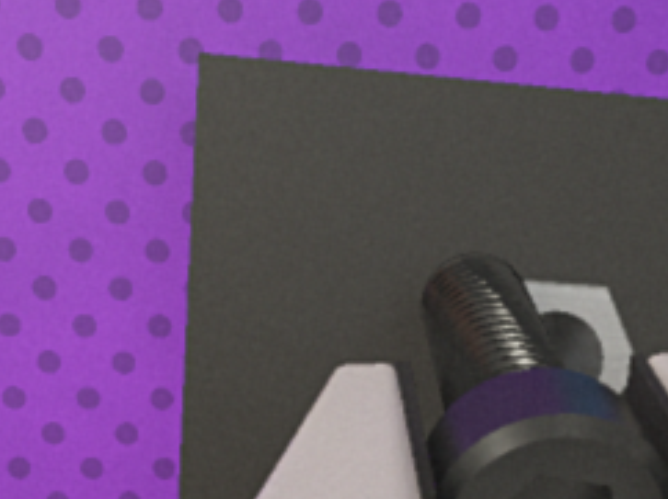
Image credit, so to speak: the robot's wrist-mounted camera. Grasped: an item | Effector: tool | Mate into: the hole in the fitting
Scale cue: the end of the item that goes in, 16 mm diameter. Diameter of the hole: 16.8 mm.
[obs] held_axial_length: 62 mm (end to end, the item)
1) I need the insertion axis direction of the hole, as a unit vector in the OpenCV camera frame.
[-0.05, -0.28, 0.96]
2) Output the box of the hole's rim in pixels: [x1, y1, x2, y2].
[501, 310, 603, 412]
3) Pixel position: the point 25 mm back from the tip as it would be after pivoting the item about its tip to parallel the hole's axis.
(504, 330)
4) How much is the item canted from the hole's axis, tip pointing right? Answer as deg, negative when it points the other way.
+1
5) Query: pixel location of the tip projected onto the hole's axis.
(573, 379)
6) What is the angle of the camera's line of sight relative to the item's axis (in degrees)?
23
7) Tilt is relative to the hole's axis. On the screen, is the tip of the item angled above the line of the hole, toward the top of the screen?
Yes
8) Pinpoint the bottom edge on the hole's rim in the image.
(550, 412)
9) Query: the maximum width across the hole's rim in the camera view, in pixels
105
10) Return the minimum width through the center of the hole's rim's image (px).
98
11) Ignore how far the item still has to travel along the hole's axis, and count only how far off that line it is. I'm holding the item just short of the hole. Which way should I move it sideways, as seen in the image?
Right.
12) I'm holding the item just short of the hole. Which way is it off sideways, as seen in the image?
Left.
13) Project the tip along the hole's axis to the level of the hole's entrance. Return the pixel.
(459, 289)
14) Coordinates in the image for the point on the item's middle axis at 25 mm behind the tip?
(498, 374)
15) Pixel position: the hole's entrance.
(552, 362)
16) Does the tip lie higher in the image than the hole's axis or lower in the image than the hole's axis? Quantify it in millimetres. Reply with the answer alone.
12 mm higher
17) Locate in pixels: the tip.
(473, 301)
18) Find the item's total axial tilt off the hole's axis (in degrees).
13
